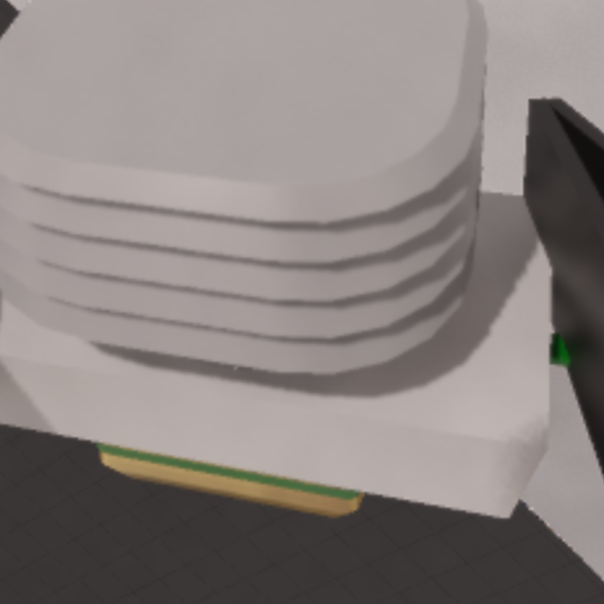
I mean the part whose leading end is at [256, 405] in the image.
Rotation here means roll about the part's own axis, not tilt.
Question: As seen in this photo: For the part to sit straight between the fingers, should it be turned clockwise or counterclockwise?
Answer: counterclockwise
